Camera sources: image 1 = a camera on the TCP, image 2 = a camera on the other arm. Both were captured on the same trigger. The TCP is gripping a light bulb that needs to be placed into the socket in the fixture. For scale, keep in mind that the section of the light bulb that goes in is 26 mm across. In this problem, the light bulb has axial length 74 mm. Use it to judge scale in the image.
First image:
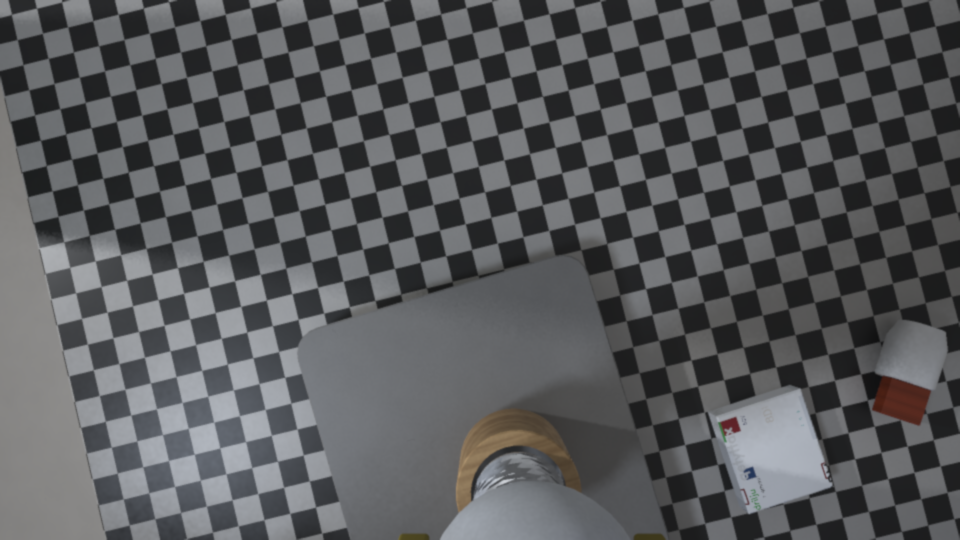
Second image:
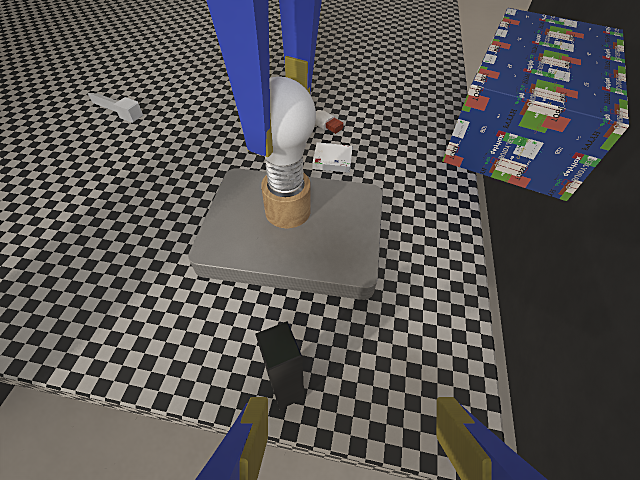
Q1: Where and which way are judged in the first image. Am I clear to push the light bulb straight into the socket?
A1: Yes. It's lined up and straight, so push it straight in.
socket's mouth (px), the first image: (518, 493)
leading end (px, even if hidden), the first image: (519, 496)
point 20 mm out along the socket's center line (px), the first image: (523, 522)
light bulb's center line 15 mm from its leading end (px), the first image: (522, 517)
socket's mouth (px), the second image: (285, 183)
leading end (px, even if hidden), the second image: (285, 181)
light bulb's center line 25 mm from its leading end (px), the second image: (283, 153)
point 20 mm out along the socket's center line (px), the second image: (284, 162)
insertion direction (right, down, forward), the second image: [-0.02, 0.61, 0.79]
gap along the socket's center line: 2 mm
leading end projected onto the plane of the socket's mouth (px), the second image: (285, 183)
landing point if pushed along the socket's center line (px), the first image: (518, 493)
